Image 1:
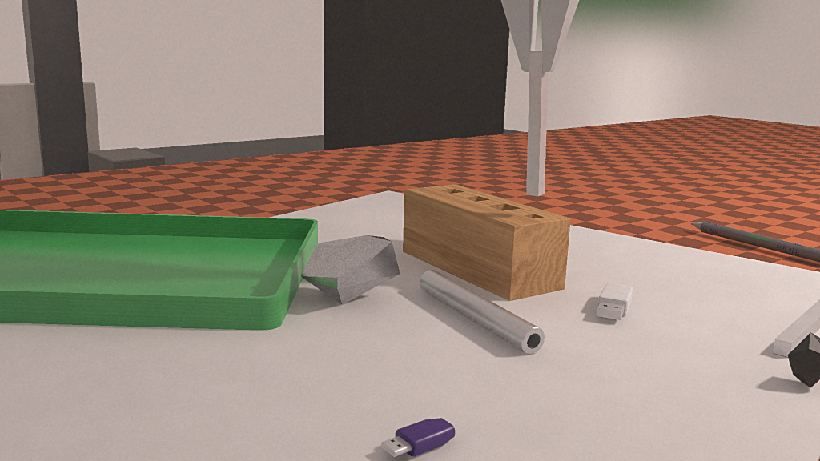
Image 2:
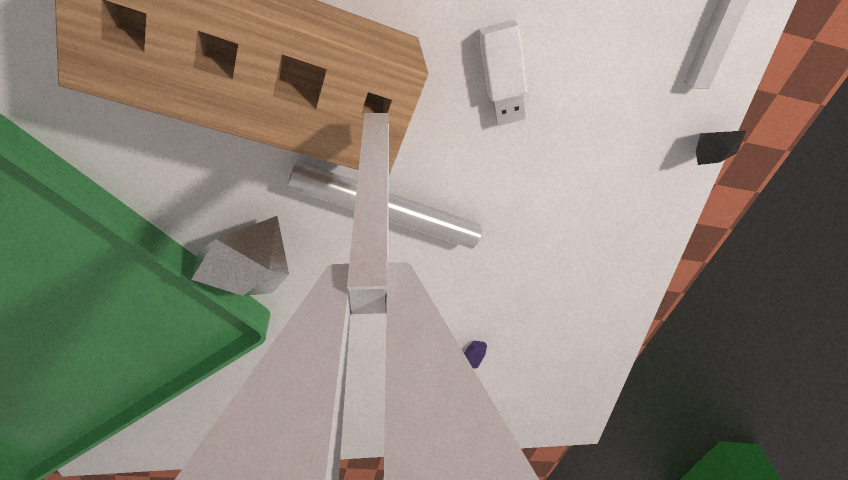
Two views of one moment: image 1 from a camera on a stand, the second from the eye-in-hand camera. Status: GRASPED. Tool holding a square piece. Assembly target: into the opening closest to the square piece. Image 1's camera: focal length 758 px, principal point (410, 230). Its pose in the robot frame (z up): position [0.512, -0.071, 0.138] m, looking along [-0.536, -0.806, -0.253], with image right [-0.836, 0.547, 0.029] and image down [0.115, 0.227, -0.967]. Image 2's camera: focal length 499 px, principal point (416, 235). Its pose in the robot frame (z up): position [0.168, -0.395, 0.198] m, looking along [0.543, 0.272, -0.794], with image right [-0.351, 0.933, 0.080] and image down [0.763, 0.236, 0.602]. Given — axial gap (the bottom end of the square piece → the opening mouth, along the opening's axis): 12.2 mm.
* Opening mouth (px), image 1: (533, 216)
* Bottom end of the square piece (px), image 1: (535, 194)
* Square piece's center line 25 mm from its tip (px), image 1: (536, 149)
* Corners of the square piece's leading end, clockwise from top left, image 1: (526, 195), (532, 193), (544, 194), (538, 196)
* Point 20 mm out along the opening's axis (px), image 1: (536, 180)
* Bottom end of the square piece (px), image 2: (376, 123)
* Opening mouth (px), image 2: (376, 107)
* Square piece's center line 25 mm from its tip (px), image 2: (374, 164)
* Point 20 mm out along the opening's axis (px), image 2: (377, 134)
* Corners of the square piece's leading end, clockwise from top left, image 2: (364, 112), (388, 112), (389, 134), (365, 134)
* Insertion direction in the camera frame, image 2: [-0.08, -0.60, 0.79]
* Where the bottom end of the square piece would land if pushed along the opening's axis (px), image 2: (376, 107)
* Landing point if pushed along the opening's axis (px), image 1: (533, 216)
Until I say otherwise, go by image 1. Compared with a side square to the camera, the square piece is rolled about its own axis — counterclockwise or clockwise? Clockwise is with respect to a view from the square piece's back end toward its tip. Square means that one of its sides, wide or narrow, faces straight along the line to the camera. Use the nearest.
Clockwise
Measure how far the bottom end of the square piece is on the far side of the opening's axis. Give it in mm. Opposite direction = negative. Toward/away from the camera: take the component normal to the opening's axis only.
-0.1
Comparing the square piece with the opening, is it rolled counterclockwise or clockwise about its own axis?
Counterclockwise
